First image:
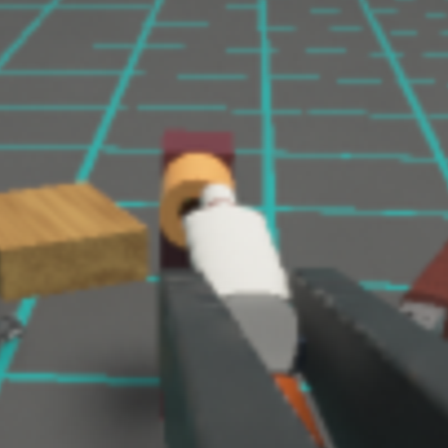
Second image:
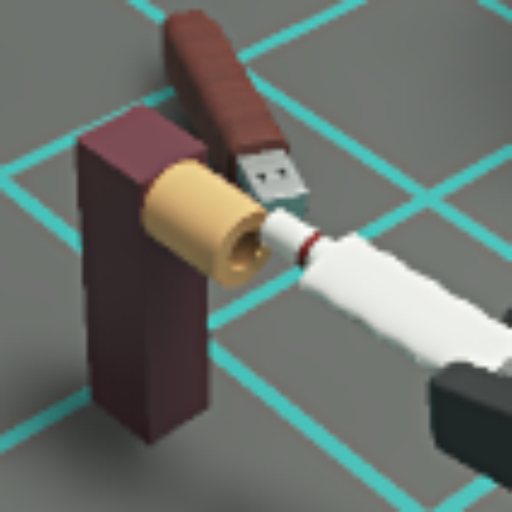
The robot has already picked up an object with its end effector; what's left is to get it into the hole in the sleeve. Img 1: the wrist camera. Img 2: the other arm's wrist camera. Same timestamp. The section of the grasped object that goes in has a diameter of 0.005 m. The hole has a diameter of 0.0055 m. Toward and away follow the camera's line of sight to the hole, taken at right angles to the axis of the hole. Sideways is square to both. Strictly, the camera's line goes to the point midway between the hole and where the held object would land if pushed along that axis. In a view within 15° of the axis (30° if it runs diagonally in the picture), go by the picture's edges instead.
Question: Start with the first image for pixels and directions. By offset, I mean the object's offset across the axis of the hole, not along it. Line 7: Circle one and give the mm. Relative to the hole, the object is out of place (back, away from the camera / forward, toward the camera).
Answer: Forward, toward the camera, 3 mm

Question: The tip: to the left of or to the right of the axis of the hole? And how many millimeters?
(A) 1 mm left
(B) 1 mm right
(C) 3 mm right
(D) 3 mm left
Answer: C

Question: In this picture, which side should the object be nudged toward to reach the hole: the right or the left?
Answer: It should be nudged toward the left.

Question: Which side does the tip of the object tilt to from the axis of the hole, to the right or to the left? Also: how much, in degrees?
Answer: 6° left

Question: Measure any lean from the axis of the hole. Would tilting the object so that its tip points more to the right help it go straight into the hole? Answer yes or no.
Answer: yes

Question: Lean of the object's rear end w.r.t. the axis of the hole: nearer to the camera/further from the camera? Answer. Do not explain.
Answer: Further

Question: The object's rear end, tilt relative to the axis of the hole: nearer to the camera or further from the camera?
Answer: Further

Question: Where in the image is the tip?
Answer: [216, 199]

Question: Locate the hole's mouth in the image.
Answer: [196, 214]

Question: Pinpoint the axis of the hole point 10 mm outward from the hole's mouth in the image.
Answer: [195, 236]

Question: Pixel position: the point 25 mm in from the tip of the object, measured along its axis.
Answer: [237, 268]

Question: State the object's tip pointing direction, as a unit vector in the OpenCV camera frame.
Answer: [0.00, -0.44, 0.90]

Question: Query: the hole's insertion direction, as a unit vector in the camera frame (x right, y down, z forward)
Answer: [0.10, -0.39, 0.92]

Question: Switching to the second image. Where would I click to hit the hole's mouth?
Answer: [246, 249]

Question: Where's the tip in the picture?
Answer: [271, 226]

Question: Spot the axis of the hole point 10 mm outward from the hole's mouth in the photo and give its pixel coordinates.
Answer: [300, 287]

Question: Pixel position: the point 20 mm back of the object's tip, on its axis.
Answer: [393, 301]

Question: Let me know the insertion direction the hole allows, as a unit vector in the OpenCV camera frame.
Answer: [-0.71, -0.48, 0.52]

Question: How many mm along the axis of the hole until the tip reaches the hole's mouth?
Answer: 1 mm

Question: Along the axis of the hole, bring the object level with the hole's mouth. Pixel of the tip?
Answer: [264, 221]

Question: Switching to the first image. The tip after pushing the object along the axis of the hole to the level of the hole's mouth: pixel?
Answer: [216, 196]
